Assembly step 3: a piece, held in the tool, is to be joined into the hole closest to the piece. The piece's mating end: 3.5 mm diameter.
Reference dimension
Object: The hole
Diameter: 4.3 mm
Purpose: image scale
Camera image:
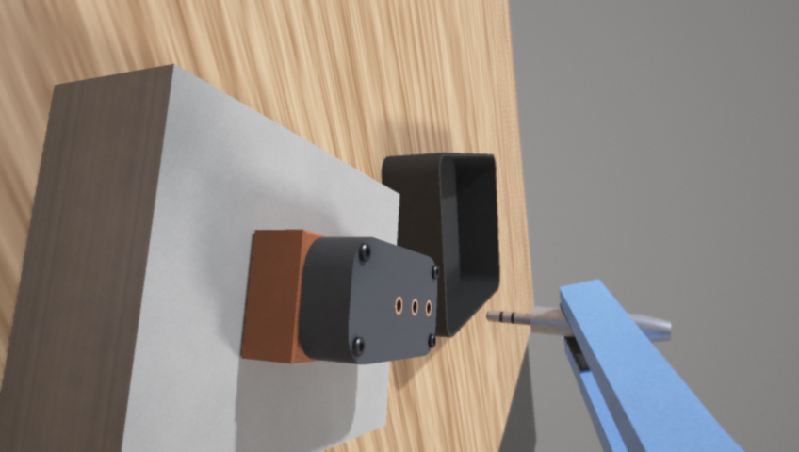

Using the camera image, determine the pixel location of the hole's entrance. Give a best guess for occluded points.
(398, 305)
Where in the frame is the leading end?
(487, 315)
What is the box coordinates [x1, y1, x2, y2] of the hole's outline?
[396, 299, 401, 311]
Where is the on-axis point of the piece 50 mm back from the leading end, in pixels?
(668, 331)
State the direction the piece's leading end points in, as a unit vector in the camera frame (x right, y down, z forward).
[-0.90, -0.01, 0.43]
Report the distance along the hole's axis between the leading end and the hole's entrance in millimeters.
31.0 mm
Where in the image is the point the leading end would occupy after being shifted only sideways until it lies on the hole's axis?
(489, 310)
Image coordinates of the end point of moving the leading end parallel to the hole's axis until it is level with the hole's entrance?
(395, 310)
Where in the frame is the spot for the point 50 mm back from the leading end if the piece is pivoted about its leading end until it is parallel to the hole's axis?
(668, 325)
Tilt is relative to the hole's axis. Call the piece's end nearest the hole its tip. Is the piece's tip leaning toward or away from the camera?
It's leaning away from the camera.
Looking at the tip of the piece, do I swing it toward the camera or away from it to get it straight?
Toward
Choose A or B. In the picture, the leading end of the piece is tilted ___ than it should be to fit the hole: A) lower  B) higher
B
